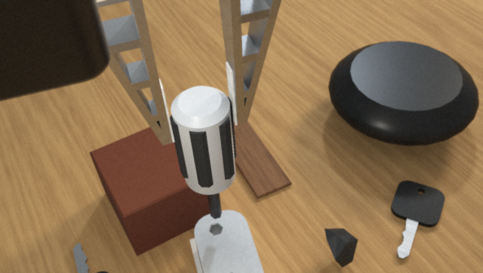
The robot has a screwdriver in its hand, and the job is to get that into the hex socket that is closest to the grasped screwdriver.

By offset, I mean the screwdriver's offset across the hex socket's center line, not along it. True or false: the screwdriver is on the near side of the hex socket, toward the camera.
False
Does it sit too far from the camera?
Yes.
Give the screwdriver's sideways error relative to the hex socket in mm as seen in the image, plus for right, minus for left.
+1 mm
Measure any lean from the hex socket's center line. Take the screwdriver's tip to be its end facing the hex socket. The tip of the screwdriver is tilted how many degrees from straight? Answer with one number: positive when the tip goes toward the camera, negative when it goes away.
+2°
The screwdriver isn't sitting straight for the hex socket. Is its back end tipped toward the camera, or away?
Away
